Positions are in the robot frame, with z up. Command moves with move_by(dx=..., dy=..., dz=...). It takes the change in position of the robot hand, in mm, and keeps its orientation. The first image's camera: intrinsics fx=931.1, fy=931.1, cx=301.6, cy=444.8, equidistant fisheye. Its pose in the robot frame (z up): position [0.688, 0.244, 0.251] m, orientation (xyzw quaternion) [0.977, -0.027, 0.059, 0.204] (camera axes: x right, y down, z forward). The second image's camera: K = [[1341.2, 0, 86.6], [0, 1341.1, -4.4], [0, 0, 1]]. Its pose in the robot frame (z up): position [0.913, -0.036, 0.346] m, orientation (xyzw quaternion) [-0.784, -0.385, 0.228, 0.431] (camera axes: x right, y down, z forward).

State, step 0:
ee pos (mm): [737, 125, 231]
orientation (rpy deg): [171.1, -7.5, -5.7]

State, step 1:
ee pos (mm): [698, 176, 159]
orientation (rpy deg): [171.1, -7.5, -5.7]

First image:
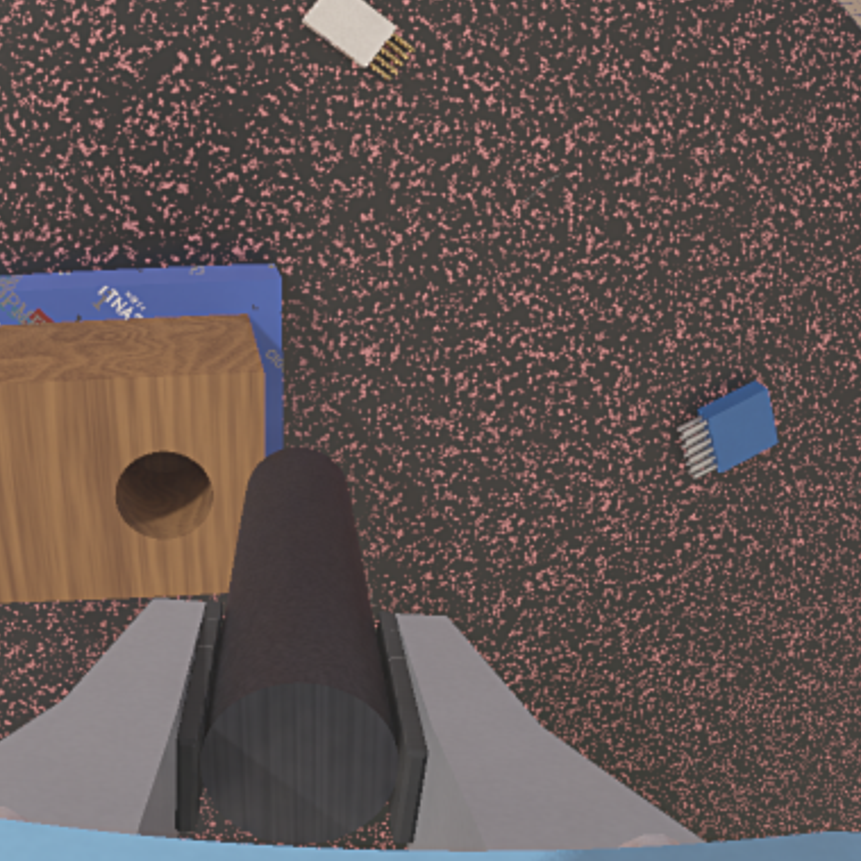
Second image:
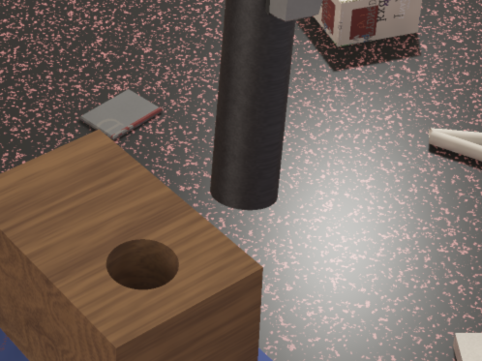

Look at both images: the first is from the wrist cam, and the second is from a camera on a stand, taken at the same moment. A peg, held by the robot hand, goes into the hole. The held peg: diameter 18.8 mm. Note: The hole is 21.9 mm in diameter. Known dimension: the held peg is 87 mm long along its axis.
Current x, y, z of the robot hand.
[698, 176, 159]
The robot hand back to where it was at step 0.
move_by(dx=39, dy=-51, dz=72)
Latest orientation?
[171.1, -7.5, -5.7]
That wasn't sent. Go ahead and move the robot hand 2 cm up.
move_by(dx=0, dy=0, dz=20)
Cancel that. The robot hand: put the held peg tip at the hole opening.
move_by(dx=-26, dy=-16, dz=-36)
